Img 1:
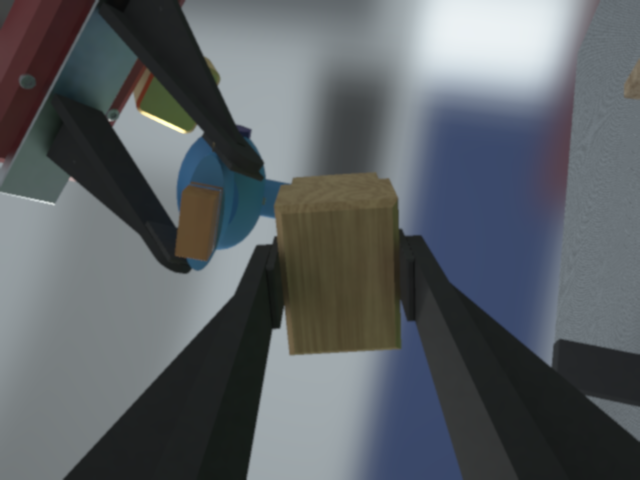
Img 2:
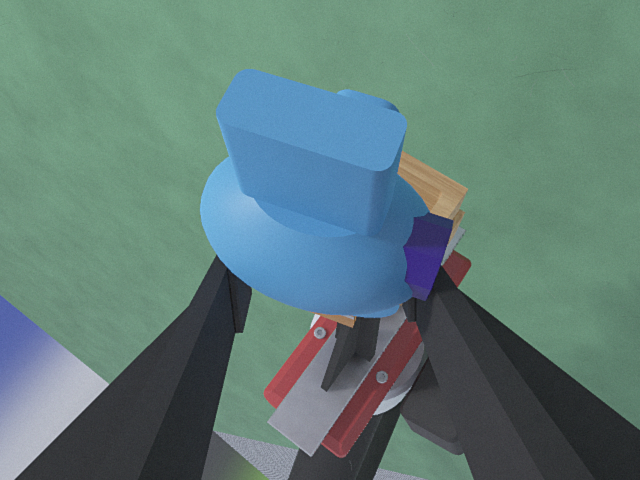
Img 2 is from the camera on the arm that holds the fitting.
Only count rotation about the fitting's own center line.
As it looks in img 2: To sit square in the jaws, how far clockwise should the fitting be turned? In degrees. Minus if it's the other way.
-25
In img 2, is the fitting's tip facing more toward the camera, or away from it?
away
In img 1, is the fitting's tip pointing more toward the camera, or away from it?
toward
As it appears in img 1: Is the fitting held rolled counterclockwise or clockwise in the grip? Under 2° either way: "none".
counterclockwise
